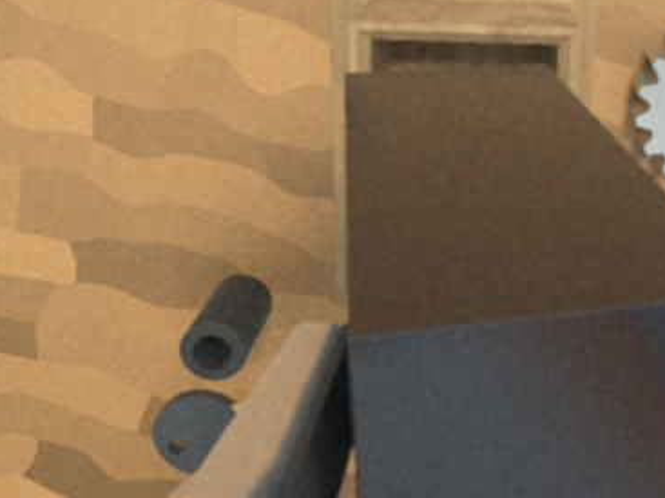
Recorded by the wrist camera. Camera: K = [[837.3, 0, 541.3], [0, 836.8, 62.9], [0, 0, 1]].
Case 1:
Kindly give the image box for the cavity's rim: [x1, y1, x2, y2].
[368, 41, 559, 221]
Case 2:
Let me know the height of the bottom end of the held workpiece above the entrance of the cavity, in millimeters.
12.1
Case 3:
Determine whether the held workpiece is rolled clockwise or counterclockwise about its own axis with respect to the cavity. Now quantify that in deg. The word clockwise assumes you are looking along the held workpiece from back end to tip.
1 degree counterclockwise
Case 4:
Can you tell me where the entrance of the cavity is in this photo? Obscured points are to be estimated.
(463, 134)
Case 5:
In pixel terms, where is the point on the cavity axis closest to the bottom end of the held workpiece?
(458, 159)
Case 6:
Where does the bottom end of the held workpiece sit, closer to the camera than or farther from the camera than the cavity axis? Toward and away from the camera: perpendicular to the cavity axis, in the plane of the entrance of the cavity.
Farther
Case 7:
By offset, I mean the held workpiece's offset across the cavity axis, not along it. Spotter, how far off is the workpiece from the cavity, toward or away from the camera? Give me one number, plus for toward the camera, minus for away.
-0.8 mm
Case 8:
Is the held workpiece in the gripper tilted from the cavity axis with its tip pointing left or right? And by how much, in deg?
11 degrees left
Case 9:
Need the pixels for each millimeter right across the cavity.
5.8
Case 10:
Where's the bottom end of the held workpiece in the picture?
(449, 162)
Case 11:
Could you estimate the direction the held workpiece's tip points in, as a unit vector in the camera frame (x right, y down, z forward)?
[-0.23, -0.25, 0.94]
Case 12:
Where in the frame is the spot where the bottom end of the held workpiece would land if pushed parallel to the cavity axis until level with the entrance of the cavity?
(454, 137)
